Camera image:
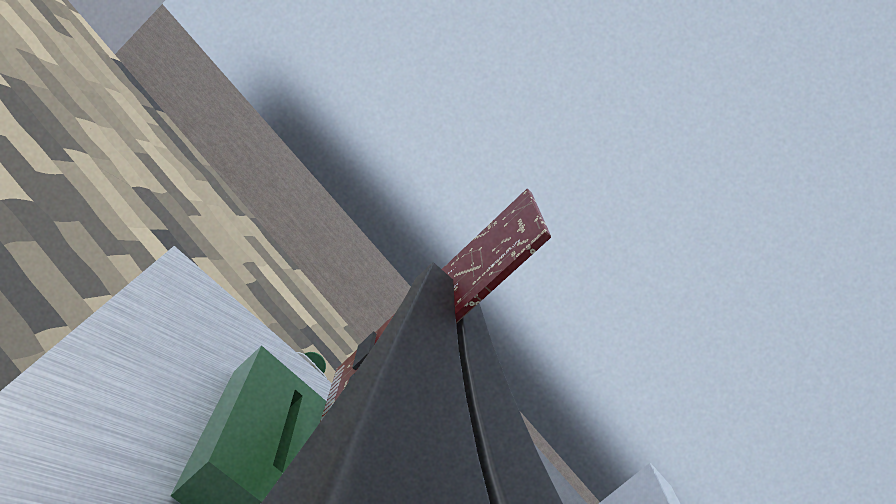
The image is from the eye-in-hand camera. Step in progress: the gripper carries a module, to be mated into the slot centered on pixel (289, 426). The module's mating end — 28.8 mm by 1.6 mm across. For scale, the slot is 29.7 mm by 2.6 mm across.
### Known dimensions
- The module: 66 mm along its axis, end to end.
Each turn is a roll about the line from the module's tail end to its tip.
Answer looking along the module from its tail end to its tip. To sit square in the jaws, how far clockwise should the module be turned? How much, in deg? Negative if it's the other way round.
0.0

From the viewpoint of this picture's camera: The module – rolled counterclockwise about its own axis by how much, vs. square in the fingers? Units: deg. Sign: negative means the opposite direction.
0.0
